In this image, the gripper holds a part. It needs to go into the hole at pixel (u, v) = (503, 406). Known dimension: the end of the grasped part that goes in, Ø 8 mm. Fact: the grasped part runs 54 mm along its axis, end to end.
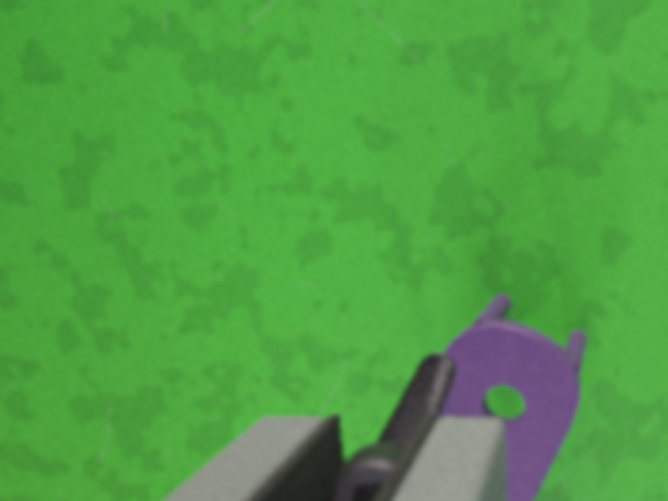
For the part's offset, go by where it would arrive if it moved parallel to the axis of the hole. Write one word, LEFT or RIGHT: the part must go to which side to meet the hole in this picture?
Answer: RIGHT
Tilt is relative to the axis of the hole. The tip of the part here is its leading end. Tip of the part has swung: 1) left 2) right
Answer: 1
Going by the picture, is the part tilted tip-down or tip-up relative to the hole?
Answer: tip-up
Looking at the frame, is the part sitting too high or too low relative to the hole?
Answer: Too high
